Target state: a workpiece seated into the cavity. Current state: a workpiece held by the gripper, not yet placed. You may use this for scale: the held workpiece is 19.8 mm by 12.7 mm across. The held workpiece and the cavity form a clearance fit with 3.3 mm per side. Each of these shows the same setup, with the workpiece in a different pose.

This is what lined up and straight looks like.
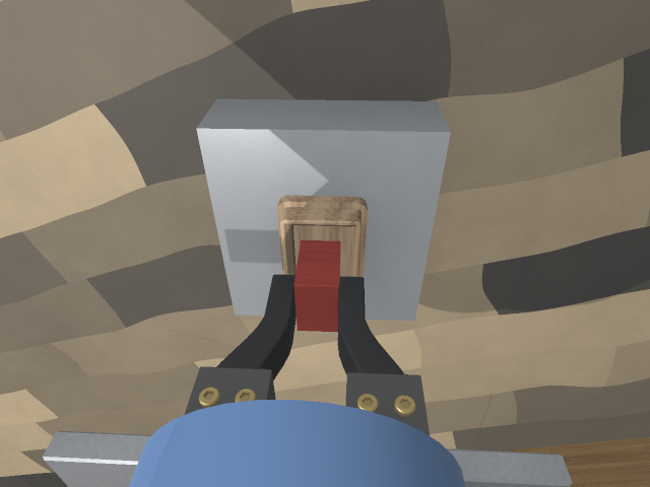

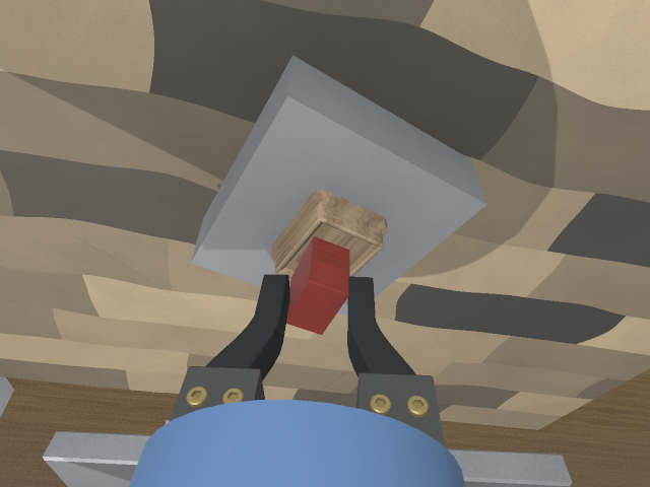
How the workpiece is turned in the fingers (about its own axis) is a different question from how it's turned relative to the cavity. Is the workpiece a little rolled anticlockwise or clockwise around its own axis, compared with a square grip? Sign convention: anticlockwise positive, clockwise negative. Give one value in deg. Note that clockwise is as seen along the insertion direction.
-24

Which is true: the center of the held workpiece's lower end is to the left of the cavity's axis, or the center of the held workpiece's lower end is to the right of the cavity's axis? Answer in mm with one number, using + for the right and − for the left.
-3

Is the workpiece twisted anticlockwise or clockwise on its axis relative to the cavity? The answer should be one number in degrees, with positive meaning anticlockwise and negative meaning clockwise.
8

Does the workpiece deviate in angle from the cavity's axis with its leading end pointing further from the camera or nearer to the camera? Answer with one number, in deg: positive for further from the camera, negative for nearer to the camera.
9

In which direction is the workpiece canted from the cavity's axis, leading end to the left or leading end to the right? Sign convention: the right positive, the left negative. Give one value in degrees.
3
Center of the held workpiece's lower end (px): [319, 263]
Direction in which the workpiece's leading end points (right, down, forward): [0.05, -0.62, 0.78]

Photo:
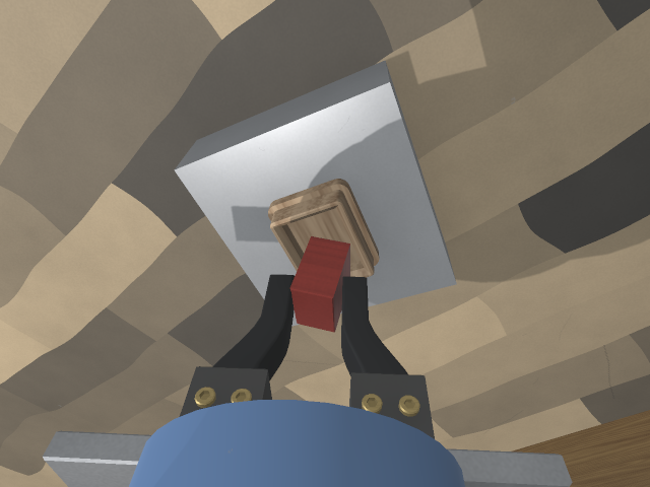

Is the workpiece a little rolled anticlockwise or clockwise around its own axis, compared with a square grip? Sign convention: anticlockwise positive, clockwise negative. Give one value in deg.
2

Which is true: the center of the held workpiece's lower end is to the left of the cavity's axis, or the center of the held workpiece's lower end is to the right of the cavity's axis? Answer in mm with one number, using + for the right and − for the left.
3

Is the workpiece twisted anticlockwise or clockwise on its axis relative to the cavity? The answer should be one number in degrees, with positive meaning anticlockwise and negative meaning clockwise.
-23

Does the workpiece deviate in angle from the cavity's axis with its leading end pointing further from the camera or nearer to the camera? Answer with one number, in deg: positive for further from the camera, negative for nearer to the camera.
-14

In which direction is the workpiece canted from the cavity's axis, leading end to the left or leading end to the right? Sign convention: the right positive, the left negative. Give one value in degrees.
11
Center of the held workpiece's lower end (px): [331, 258]
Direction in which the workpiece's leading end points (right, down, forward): [0.27, -0.74, 0.61]

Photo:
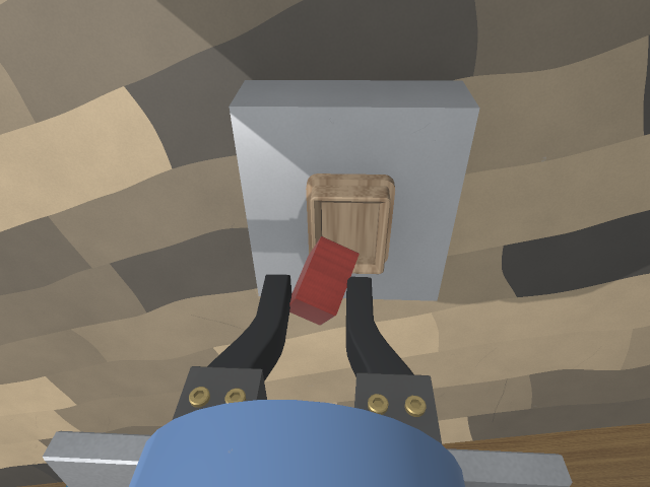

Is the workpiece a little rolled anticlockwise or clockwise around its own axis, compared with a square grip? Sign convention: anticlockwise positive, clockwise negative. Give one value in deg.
-16

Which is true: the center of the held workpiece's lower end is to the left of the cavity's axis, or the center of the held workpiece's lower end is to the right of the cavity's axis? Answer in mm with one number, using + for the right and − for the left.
-5

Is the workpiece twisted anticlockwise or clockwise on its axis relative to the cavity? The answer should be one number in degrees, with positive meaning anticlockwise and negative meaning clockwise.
-21

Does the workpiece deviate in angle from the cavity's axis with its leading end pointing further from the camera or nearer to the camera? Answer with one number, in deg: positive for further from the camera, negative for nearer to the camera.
-26

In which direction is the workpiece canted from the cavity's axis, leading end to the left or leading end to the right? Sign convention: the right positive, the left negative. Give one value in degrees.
18
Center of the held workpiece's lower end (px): [332, 254]
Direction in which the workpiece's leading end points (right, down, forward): [0.35, -0.85, 0.39]

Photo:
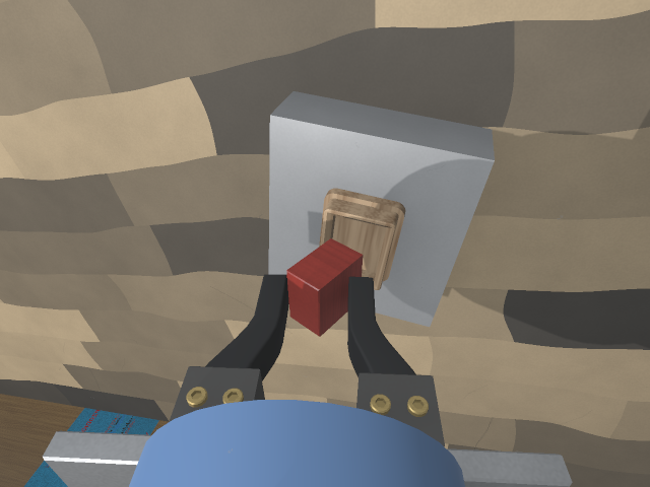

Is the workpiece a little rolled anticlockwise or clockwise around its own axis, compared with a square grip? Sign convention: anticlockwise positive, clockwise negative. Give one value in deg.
0

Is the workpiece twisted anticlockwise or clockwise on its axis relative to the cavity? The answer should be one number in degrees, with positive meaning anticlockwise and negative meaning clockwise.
6

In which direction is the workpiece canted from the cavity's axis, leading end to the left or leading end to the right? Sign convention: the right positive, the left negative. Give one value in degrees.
25
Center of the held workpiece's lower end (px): [346, 269]
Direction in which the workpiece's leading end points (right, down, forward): [0.65, -0.47, 0.60]

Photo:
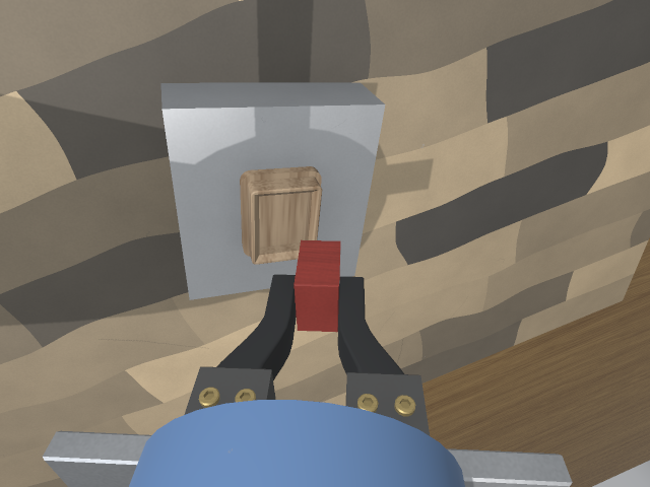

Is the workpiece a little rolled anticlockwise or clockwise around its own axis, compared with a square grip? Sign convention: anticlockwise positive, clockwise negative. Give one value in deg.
0

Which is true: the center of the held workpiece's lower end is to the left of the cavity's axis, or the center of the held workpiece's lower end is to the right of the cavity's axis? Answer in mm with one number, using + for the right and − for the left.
6

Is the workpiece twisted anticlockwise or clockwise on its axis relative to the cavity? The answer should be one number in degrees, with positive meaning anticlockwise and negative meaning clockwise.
6

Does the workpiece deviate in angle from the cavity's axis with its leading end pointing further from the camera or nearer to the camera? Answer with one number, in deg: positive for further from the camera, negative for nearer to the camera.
6

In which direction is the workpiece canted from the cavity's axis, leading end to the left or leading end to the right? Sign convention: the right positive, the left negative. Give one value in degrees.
19
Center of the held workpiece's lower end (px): [321, 263]
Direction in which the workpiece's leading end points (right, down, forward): [0.05, -0.62, 0.78]

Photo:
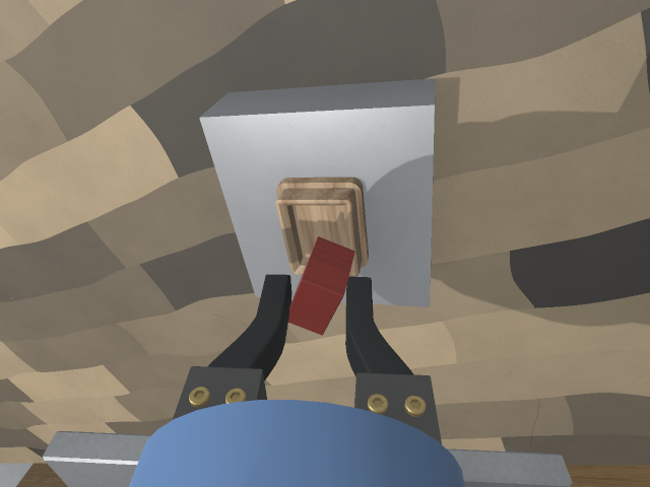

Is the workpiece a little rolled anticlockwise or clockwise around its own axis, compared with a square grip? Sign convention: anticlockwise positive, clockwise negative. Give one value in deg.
-19

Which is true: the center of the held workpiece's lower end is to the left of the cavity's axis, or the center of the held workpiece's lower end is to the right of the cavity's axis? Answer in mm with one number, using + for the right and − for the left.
5

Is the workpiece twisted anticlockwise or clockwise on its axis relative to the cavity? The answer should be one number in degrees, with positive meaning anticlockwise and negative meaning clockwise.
-26

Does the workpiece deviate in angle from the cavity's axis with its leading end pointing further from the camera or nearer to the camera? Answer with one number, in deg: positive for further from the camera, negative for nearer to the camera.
0

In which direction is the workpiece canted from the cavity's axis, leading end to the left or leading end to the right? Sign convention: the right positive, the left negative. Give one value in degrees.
0
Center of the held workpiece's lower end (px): [327, 264]
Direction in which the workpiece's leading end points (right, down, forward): [0.21, -0.61, 0.77]
